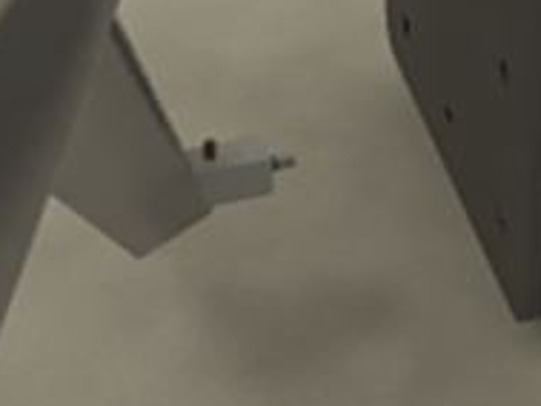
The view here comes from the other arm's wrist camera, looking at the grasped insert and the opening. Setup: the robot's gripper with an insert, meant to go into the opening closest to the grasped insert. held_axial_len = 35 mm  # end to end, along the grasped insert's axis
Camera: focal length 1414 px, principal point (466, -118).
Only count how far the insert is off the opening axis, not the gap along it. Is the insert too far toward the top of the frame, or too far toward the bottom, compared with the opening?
Too far toward the bottom
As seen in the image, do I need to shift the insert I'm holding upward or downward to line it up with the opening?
upward
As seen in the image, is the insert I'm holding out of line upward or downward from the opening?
downward
